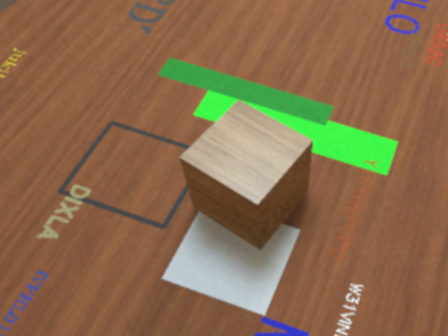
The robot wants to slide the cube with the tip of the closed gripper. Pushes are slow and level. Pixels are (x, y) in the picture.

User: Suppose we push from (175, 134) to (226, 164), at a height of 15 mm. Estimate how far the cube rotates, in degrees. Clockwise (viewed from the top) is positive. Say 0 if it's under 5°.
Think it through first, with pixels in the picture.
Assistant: In the picture, it goes mostly right.
The center of mass is at (249, 175).
The push's line passes through the center of mass.
Pushing right, through the center of mass, slides it with almost no turn.
Answer: 0
